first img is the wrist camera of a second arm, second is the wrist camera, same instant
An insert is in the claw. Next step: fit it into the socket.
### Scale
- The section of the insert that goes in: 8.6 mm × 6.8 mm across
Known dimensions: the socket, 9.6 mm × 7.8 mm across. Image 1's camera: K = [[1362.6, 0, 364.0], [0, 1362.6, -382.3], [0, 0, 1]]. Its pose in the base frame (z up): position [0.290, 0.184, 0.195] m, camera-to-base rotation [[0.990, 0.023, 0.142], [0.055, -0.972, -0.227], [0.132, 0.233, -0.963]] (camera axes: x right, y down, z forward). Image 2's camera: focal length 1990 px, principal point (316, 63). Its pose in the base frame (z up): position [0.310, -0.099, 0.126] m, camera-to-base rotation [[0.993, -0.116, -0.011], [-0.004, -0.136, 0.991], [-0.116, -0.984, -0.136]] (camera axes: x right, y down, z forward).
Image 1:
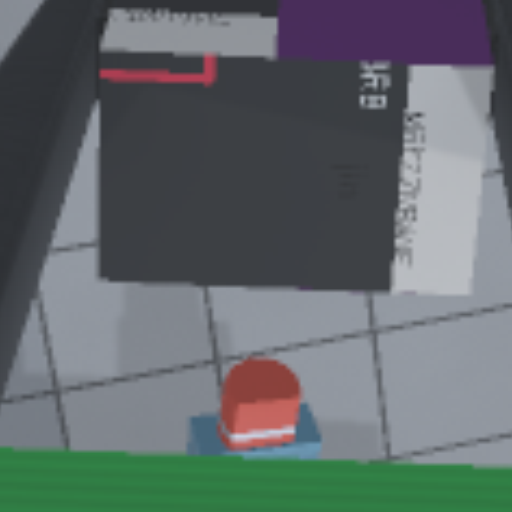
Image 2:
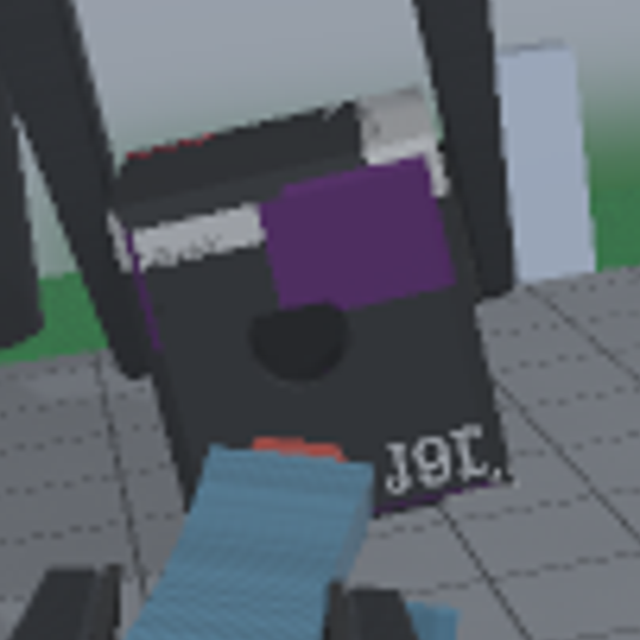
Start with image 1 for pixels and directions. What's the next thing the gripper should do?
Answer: Tilt the insert's back end 6 degrees right and 6 degrees away from the camera, pivoting on its tip. Roll it 18 degrees counterclockwise, as seen from its back end. Move the insert 0.07 cm right and 0.17 cm toward the camera. Then push it straight in.
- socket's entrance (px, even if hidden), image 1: (280, 181)
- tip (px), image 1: (263, 384)
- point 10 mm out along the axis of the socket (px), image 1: (276, 260)
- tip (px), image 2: (296, 467)
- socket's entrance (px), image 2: (299, 339)
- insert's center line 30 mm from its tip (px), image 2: (247, 601)
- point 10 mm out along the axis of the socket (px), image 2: (299, 373)
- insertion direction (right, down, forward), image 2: [-0.01, -0.20, 0.98]
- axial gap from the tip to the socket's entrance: 2.82 cm
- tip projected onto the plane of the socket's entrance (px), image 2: (296, 356)
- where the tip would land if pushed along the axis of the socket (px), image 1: (274, 169)
